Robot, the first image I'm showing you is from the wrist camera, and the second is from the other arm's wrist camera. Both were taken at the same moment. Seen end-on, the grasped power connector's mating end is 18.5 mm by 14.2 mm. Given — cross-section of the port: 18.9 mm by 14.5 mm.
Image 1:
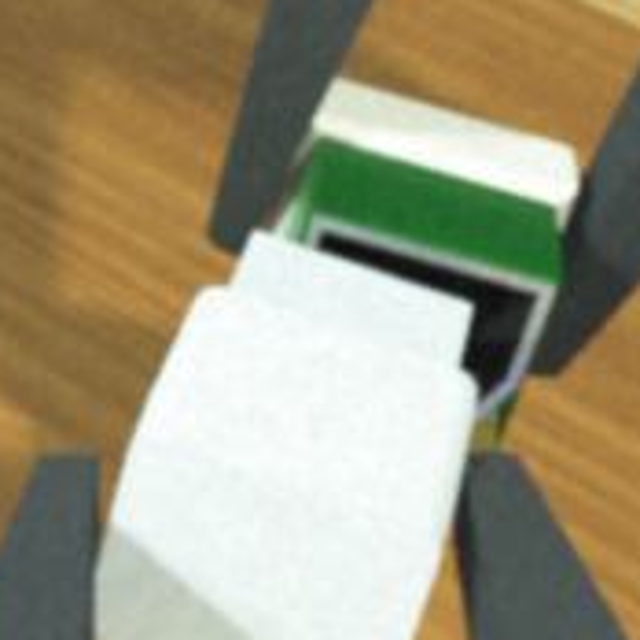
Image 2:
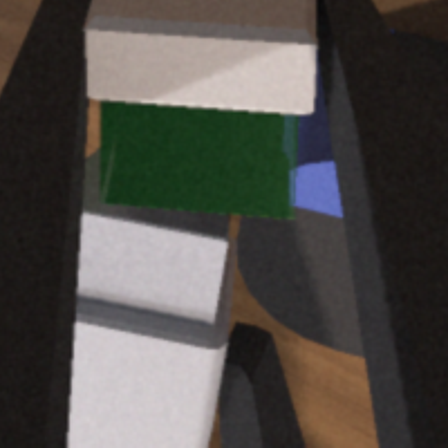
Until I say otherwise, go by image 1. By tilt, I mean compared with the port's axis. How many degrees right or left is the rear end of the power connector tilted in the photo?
7° left.
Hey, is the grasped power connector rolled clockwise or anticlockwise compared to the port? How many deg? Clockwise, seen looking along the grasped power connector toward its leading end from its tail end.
1° anticlockwise
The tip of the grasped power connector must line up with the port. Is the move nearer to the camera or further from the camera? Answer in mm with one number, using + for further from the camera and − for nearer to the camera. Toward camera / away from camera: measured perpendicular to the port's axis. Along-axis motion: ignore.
+1.0
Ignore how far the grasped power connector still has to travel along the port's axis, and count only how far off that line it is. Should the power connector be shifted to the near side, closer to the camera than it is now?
No
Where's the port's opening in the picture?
(404, 333)
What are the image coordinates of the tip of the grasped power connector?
(340, 337)
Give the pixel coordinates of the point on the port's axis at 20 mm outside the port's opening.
(399, 471)
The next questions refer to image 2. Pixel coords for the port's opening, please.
(202, 163)
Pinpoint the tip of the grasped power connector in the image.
(156, 181)
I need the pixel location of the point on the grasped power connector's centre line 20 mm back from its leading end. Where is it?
(137, 313)
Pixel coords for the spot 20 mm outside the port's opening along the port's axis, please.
(199, 304)
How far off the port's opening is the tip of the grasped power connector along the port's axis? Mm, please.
3.2 mm
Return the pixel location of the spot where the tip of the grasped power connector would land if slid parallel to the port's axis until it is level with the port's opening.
(156, 158)
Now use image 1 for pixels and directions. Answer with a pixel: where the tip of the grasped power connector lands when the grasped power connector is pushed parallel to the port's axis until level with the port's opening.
(342, 317)
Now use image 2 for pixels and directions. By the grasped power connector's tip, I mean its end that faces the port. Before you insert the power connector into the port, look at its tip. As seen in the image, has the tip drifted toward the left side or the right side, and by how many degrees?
The right side, 7 degrees
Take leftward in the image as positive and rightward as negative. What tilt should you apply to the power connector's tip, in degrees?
7°
